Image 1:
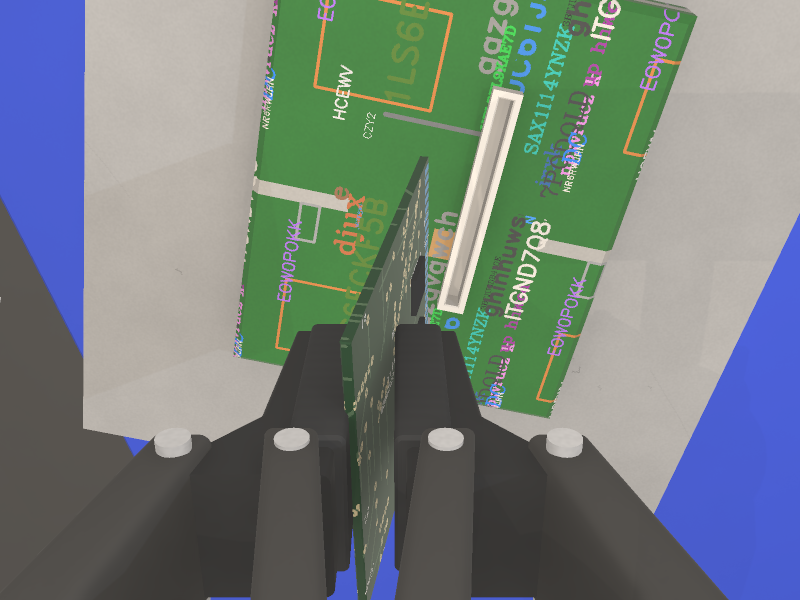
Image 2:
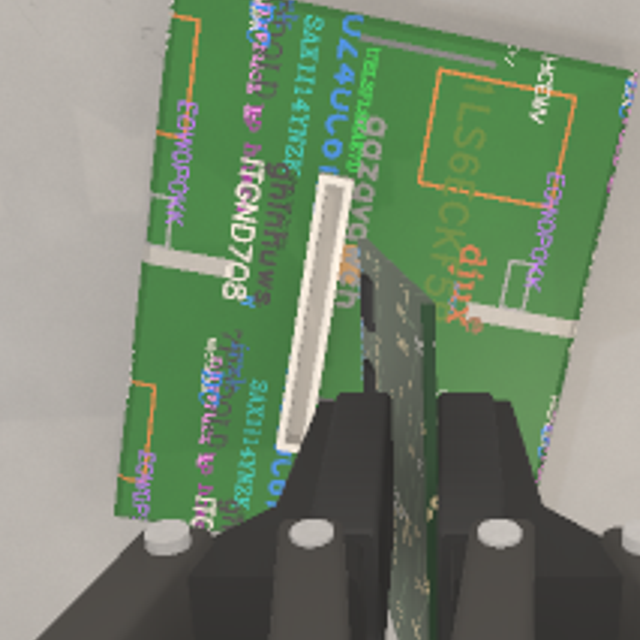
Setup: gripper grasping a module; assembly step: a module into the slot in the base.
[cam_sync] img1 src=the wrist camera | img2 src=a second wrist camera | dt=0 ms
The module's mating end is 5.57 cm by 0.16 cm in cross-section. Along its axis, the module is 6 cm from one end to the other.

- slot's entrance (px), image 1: [477, 210]
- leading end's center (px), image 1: [424, 280]
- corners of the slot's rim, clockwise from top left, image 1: [499, 98], [513, 101], [457, 307], [445, 304]
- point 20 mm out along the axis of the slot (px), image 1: [479, 245]
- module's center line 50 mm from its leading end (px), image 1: [369, 448]
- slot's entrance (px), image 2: [313, 320]
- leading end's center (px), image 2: [367, 399]
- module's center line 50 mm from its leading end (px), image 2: [418, 505]
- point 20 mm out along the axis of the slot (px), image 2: [307, 348]
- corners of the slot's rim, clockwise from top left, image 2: [326, 184], [343, 188], [300, 445], [285, 443]
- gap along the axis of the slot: 42.7 mm
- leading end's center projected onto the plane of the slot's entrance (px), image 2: [369, 331]
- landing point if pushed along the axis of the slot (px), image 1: [430, 199]
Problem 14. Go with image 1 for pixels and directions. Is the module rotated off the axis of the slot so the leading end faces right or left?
right
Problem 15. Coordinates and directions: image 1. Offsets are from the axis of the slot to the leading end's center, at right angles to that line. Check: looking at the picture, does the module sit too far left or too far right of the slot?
Too far left
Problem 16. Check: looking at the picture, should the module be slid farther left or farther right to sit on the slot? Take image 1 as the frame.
Farther right
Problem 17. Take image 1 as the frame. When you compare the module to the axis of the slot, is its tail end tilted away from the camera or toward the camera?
away
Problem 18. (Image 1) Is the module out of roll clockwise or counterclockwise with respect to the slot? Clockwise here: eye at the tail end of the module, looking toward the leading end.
counterclockwise
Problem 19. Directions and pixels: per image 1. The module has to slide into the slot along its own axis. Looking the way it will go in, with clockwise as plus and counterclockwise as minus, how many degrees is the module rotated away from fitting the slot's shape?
-11.6°
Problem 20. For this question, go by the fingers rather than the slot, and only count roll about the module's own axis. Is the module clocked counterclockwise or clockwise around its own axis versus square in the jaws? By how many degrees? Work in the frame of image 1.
counterclockwise, 1.0°
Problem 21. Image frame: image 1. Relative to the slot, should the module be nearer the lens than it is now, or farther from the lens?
Farther
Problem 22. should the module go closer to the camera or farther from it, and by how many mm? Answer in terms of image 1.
farther from the camera, 2.9 mm
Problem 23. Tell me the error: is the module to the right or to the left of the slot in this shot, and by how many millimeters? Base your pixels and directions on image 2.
To the right, 12.2 millimeters
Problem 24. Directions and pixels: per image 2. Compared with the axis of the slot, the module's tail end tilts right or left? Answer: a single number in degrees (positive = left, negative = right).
-7.3
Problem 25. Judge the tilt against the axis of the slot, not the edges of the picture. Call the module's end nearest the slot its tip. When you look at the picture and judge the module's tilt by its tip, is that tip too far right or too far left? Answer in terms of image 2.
The tip is too far left.
